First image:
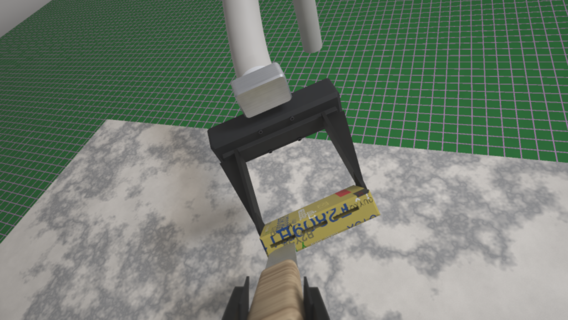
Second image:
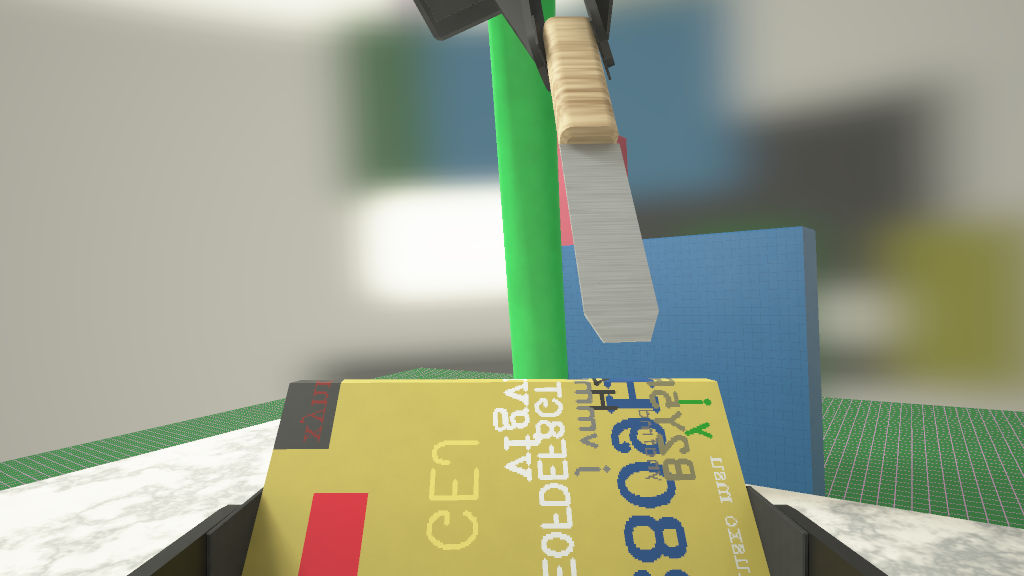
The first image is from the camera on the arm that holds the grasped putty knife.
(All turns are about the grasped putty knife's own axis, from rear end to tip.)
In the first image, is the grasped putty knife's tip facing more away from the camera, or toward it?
Away
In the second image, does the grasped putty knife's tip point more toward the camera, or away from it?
Toward
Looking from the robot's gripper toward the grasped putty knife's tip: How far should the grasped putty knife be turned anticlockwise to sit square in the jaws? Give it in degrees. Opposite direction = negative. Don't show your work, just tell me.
-24.5
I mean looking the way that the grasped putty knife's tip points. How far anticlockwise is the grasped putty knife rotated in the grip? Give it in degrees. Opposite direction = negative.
24.5
